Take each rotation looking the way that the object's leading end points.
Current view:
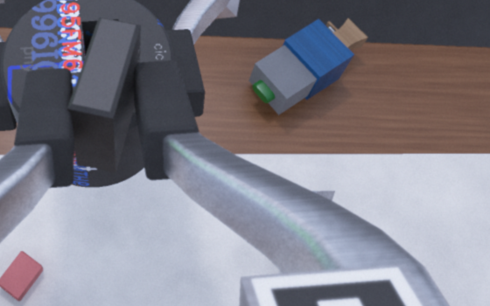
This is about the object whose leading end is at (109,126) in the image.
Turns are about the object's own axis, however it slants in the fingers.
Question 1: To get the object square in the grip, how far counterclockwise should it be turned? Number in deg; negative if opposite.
18
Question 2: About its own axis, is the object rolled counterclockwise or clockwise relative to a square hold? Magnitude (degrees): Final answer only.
Clockwise, 18°
